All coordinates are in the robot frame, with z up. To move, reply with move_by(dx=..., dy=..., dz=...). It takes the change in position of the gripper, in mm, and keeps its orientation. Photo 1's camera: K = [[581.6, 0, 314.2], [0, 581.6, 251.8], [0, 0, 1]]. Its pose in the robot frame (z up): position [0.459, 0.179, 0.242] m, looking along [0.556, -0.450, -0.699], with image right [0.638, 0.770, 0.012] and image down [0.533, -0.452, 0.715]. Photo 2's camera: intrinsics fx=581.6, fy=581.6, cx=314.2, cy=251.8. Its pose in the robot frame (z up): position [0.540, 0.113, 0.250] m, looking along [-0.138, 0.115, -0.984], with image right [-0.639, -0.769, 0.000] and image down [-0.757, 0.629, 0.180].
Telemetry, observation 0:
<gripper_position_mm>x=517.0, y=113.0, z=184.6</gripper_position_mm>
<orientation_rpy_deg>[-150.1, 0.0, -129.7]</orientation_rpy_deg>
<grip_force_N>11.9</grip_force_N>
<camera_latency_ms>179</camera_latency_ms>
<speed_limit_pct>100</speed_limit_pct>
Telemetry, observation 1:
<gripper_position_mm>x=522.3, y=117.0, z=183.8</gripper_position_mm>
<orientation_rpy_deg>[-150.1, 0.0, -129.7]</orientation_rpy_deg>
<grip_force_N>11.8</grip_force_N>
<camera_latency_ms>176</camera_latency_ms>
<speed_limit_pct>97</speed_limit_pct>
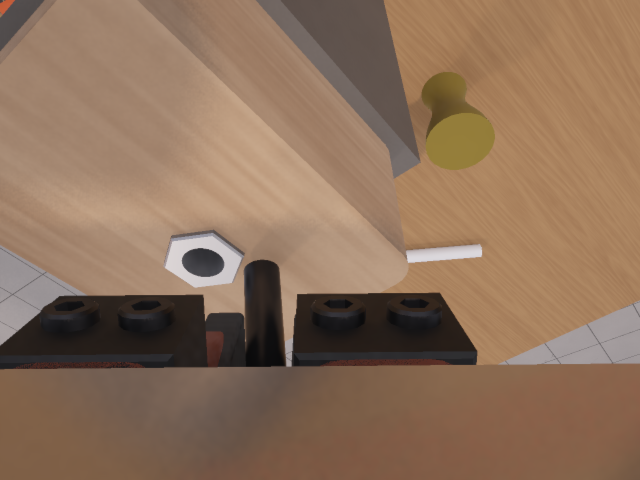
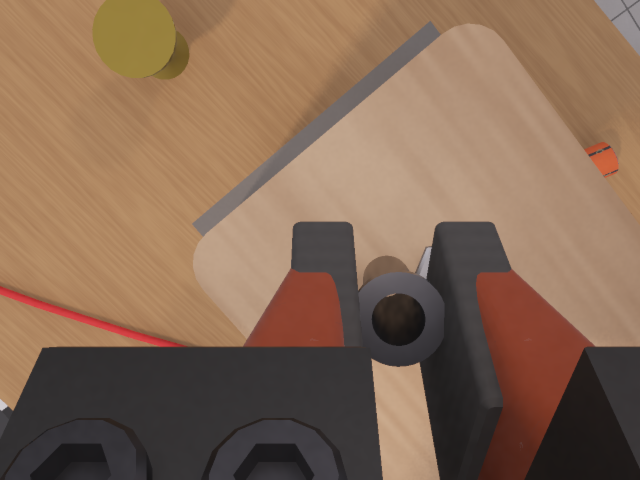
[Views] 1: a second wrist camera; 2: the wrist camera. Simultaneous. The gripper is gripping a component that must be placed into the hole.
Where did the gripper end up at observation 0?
x=517.0, y=113.0, z=184.6
